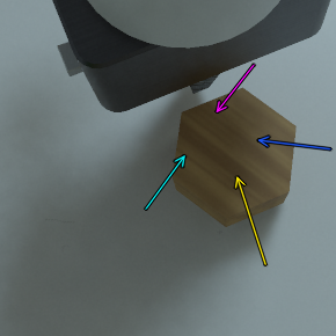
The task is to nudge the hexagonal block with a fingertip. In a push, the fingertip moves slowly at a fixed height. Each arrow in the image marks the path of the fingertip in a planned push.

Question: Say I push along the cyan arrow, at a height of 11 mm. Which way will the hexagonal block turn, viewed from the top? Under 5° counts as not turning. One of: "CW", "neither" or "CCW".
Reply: CW
